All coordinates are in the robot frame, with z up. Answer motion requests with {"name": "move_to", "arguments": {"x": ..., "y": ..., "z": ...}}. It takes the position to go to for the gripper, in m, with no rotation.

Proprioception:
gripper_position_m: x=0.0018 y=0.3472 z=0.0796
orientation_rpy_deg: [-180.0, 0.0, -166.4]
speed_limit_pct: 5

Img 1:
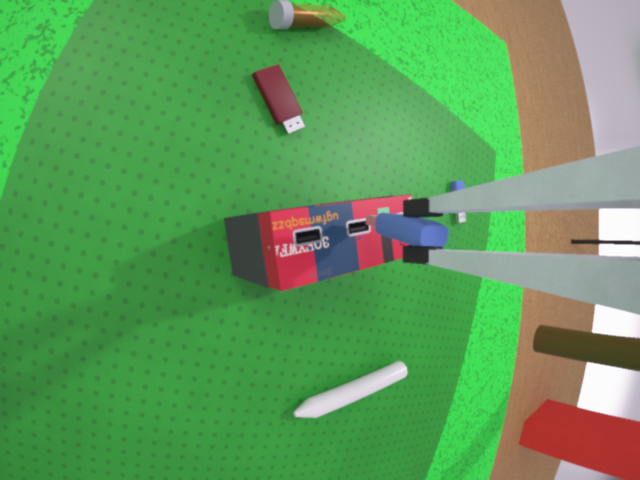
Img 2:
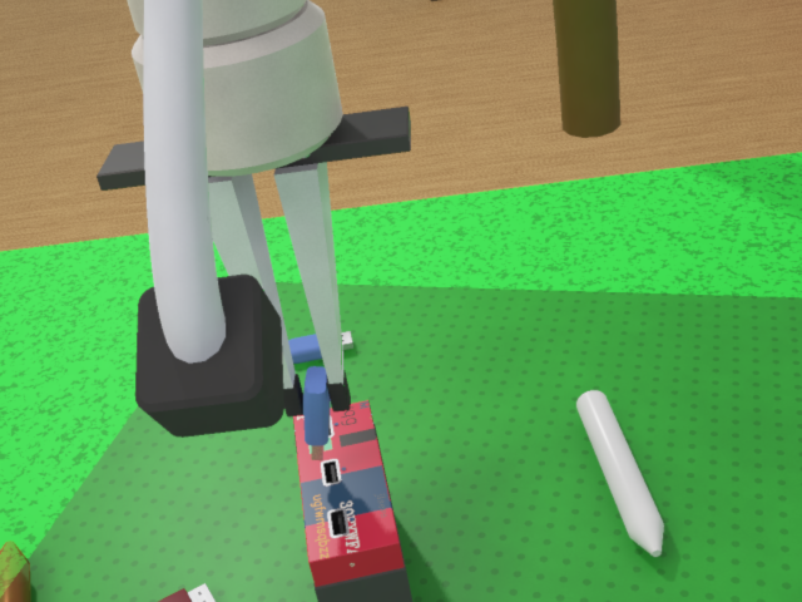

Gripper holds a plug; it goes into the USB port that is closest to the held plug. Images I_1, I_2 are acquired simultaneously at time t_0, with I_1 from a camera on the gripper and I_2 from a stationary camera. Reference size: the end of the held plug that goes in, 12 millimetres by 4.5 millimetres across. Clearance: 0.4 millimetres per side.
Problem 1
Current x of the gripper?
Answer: 0.0018 m
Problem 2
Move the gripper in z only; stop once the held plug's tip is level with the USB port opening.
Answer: {"name": "move_to", "arguments": {"x": 0.0018, "y": 0.3472, "z": 0.0676}}
